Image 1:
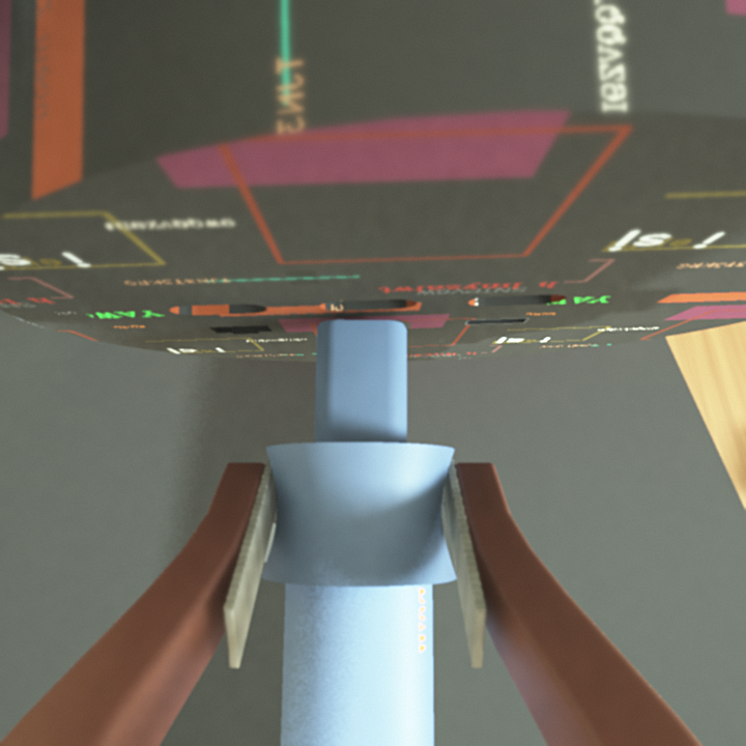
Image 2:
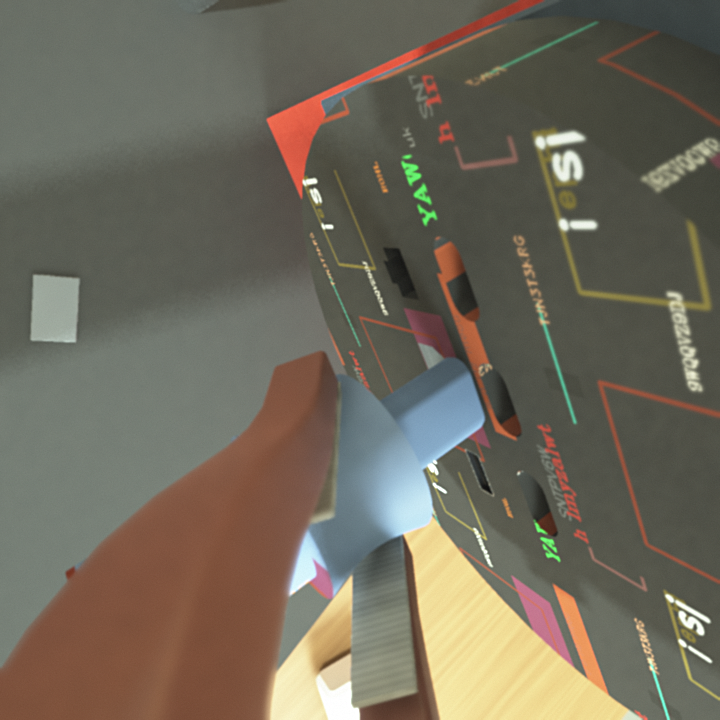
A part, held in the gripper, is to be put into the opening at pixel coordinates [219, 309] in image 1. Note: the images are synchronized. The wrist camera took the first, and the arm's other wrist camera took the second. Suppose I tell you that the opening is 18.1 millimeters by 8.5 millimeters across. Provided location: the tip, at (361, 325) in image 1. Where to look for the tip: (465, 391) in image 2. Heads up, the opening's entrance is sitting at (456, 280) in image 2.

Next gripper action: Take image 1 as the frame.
Tilt the part's tail end 3° to the right and 5° further from the camera, pivoting on its tip. Move the part 0.0271 m to the left and 0.0055 m nearer to the camera. Then guide it straight in.

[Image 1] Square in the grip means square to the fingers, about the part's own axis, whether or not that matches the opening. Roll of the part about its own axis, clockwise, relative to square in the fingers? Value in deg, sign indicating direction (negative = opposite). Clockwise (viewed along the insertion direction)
0
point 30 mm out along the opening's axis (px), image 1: (220, 472)
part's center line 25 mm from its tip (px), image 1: (360, 451)
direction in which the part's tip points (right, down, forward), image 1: [0.01, -0.98, 0.19]
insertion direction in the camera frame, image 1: [-0.03, -0.99, 0.11]
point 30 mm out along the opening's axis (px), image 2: (326, 358)
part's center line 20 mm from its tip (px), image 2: (394, 439)
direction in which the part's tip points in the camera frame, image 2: [0.79, -0.47, 0.40]
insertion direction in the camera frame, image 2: [0.81, -0.50, 0.31]
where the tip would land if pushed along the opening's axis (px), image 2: (473, 386)
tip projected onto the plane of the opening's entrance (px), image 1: (361, 314)
